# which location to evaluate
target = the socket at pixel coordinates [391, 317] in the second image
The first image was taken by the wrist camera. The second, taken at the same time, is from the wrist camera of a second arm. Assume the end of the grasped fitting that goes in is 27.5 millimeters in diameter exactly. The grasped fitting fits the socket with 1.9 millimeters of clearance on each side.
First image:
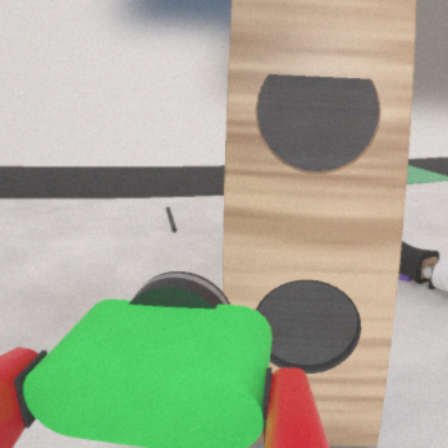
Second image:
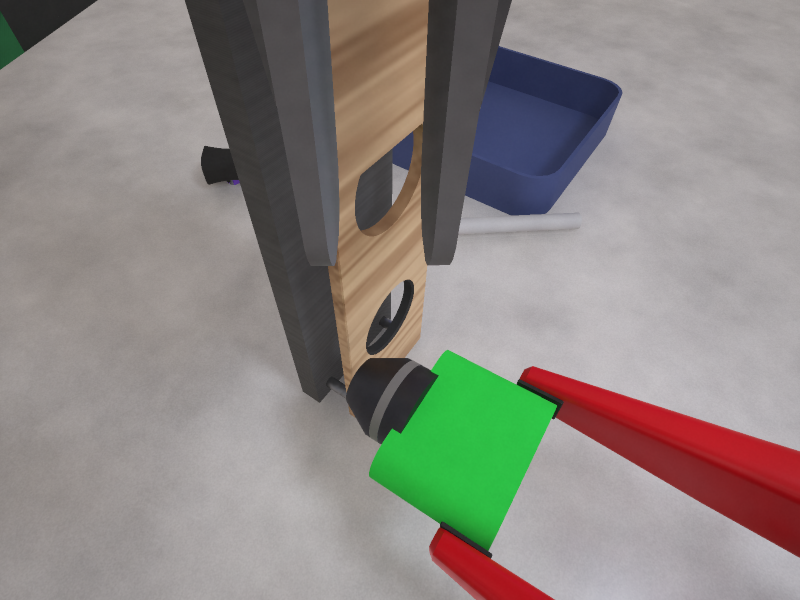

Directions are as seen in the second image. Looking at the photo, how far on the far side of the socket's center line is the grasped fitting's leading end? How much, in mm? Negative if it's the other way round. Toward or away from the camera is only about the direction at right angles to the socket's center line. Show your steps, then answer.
The second image: tip at [361, 380], socket at [391, 317]
The first image: tip at [190, 304], socket at [306, 328]
Let g be the gap along the axis, d the offset away from the second image's camera, and s the offset downward in the second image
s ≈ 24.5 mm
In the second image it looks 1.6 mm out along the axis: 0.94 g + 0.33 d - 0.02 s = 1.6
In the first image it looks -5.7 mm out along the axis: 0.46 g + 0.81 d + 0.37 s = -5.7
Solving: g = 10.8 mm, d = -24.3 mm
Answer: -24.3
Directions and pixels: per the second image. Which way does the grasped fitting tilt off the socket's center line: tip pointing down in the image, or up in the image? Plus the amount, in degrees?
2° down
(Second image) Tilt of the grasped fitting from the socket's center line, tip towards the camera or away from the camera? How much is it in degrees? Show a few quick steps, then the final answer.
If it were straight, the grasped fitting would be seen about 72° from end-on
It's seen about 70° from end-on
Its back end leans 72 - 70 = 2° towards the camera, so its tip points away from the camera
Answer: 2° away
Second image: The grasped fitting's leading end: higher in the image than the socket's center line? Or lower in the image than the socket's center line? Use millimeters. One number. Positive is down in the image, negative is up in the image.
24.5
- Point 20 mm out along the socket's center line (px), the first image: [306, 361]
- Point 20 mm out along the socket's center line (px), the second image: [435, 342]
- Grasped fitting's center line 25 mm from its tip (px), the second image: [427, 418]
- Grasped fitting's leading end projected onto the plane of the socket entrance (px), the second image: [335, 364]
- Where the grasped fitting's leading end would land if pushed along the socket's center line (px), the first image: [197, 290]
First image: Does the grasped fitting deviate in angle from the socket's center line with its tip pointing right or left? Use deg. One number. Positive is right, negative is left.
-1
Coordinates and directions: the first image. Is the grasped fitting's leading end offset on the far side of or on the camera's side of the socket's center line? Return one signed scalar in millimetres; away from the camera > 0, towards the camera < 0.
-4.5
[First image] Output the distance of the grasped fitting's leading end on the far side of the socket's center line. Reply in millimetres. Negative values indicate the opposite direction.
-4.5
